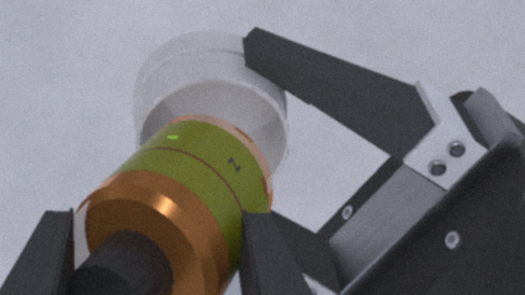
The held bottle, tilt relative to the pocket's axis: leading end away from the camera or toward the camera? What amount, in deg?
Away, 15°

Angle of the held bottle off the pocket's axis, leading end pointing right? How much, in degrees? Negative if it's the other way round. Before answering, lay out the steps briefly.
Leading end at [211, 175]
30 mm back along its center line: [158, 241]
If it were straight, that would be at [219, 275]
The difference has a component of 58.0 px left
At about 4.78 px/mm, that's 58.0 / 4.78 = 12.1 mm
Its rear end leans asin(12.1 / 30) = 24° that way, so its leading end points right
Answer: +24

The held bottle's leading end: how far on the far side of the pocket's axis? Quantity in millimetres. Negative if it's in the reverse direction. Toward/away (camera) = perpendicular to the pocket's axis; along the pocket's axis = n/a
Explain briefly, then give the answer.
Leading end at [211, 175], pocket at [212, 144]
Gap along the axis ≈ 22.0 mm
Pushed straight in, it lands at [206, 120]
Its miss has a component of 24.5 px toward the camera
Scale that way ≈ 2.91 px/mm
Offset = 24.5 / 2.91 = 8.4 mm
Answer: -8.4

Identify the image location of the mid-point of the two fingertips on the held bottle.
[157, 240]

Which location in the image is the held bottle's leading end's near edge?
[212, 119]

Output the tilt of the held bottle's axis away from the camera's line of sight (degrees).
35°

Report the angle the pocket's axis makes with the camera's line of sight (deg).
39°

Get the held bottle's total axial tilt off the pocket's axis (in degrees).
28°
